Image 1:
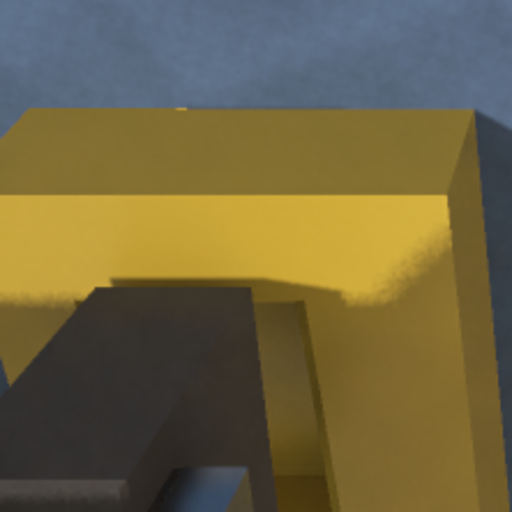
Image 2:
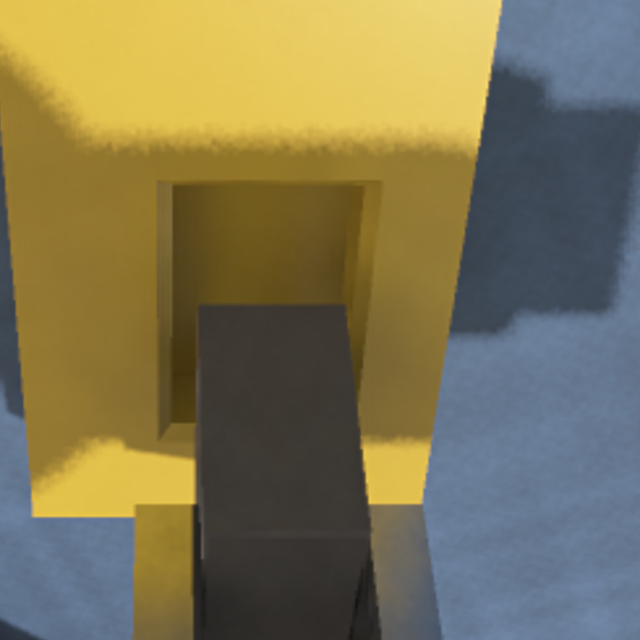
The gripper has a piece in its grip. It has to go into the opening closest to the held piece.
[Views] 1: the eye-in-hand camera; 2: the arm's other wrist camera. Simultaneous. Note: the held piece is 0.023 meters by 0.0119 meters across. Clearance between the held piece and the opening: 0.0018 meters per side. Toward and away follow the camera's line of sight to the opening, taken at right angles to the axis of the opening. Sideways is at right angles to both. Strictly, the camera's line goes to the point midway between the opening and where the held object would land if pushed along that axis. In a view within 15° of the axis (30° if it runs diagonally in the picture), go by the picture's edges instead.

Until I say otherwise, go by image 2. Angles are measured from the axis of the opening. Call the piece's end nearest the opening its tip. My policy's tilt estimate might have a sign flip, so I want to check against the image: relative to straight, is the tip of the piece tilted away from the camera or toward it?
The tip is tilted toward the camera.
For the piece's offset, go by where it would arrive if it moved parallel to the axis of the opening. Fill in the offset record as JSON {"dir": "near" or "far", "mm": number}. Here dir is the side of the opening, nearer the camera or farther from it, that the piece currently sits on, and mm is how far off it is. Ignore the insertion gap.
{"dir": "far", "mm": 6}
